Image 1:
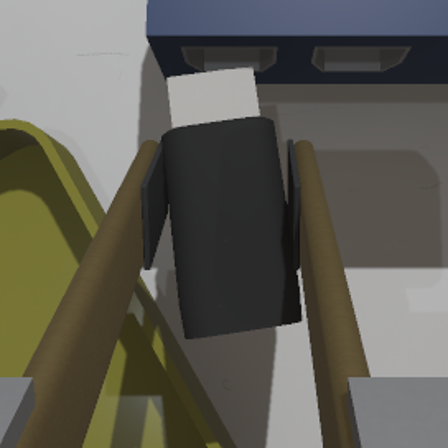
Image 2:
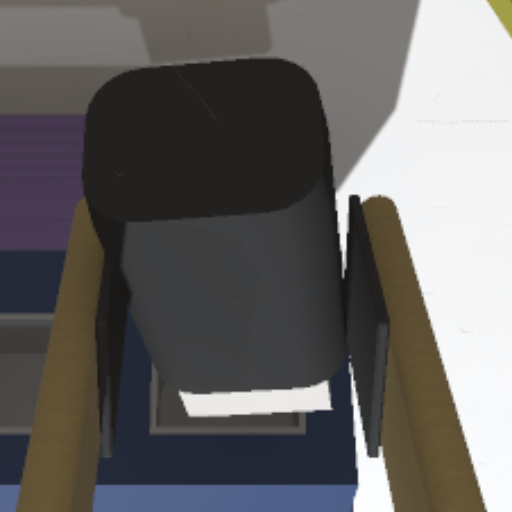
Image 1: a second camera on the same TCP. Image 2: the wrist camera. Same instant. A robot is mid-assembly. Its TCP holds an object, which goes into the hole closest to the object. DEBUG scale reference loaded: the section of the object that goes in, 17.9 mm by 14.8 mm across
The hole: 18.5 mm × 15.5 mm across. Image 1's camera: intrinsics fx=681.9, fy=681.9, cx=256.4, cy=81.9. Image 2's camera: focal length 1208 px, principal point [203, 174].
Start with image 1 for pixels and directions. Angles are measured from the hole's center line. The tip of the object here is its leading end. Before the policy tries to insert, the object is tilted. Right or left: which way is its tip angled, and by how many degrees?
Left, 8 degrees
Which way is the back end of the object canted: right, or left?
It's canted right.
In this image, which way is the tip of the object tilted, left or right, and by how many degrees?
Left, 8 degrees
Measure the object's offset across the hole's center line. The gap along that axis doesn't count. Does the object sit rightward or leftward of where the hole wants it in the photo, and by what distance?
Leftward, 4 mm
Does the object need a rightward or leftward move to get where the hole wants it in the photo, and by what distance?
Rightward, 4 mm
